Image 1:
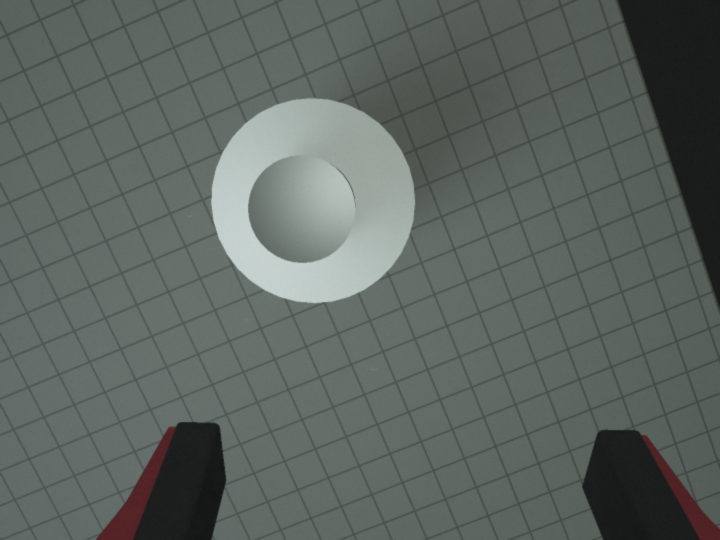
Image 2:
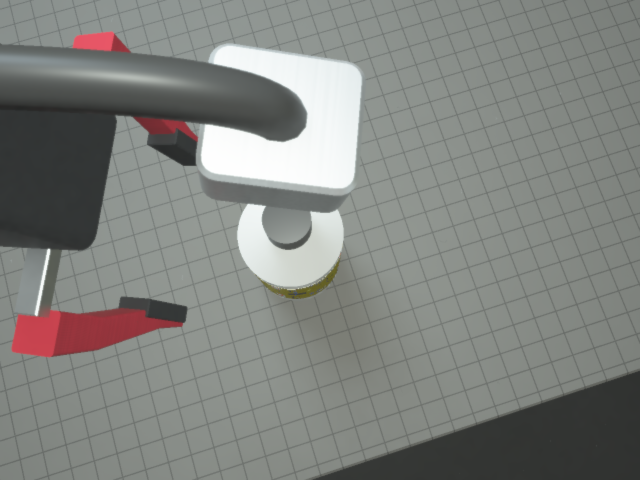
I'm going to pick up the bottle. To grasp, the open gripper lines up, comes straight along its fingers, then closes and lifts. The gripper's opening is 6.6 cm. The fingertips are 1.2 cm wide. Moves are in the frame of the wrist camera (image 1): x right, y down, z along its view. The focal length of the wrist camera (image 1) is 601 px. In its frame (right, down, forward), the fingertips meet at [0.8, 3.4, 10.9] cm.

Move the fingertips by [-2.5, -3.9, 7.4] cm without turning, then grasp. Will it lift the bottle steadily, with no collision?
No

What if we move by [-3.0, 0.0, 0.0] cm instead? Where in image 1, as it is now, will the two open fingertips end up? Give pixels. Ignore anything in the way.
[55, 452] and [421, 459]

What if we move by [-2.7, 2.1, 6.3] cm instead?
[180, 460] and [411, 464]
